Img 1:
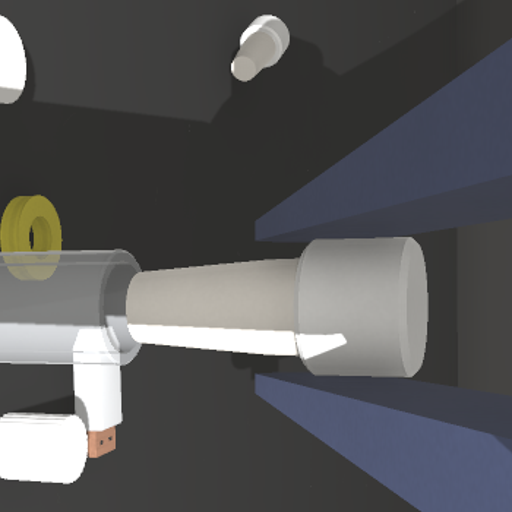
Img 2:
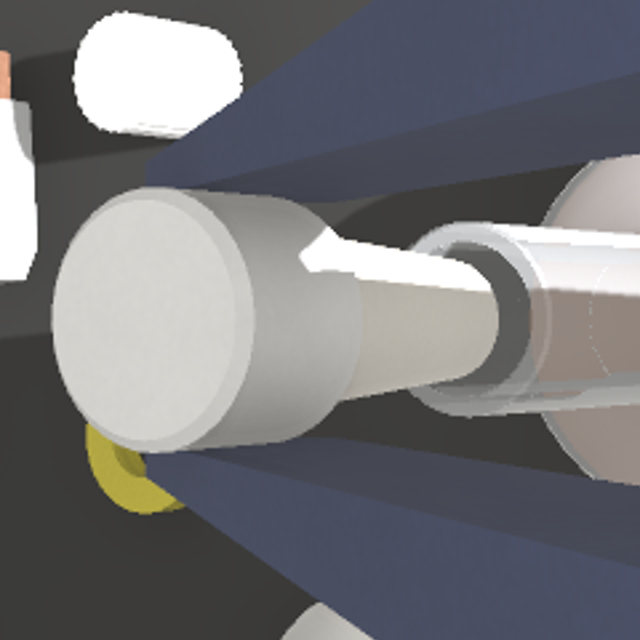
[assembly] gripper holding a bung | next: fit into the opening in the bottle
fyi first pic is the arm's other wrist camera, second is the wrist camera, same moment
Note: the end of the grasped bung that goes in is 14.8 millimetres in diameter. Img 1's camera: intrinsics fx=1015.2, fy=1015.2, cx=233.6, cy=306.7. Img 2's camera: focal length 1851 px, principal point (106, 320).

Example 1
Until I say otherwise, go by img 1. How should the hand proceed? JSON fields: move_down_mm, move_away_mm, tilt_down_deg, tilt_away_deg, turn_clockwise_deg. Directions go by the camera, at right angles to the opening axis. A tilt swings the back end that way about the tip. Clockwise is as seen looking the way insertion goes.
{"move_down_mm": 0.0, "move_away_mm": 0.0, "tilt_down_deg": 0, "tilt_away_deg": 0, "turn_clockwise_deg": 0}
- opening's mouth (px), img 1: (124, 307)
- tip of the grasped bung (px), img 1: (141, 307)
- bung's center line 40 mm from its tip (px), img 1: (385, 307)
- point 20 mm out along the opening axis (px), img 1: (240, 307)
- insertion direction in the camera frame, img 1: [-0.94, 0.00, 0.34]
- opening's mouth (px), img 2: (462, 319)
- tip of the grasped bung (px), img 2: (445, 319)
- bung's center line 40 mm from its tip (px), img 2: (179, 320)
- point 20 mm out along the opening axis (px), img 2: (344, 319)
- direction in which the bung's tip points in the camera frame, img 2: [0.67, 0.00, 0.75]
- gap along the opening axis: 3 mm
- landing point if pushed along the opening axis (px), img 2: (461, 319)
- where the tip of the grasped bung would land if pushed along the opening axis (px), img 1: (124, 307)
